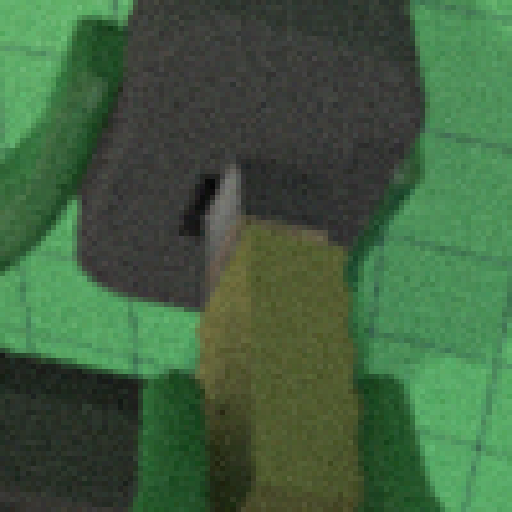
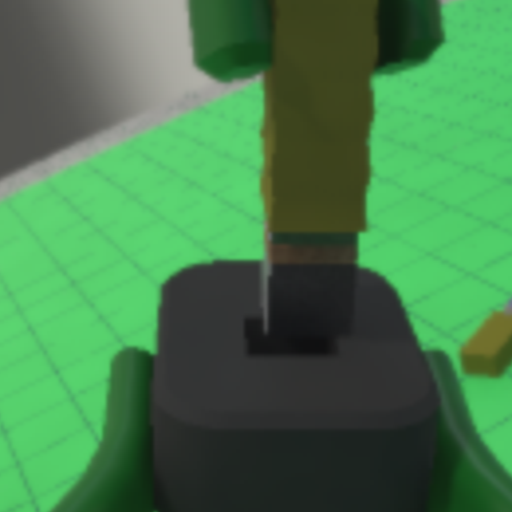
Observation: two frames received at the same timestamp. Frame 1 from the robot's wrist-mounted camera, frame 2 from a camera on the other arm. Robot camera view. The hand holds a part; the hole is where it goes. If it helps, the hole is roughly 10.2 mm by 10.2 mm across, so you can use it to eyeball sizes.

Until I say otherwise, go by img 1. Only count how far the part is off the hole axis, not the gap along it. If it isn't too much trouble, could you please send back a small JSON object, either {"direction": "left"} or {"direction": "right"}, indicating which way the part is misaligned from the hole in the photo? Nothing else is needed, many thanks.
{"direction": "right"}
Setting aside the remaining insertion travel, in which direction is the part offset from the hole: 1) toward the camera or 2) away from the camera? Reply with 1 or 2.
1
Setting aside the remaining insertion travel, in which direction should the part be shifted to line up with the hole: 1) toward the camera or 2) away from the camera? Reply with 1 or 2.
2
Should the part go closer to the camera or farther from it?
Farther
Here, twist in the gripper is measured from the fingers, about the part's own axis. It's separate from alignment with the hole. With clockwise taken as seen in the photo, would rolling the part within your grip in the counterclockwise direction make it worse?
No
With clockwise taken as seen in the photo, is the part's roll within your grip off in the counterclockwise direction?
No
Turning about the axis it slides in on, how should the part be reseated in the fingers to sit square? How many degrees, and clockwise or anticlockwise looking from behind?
16 degrees anticlockwise
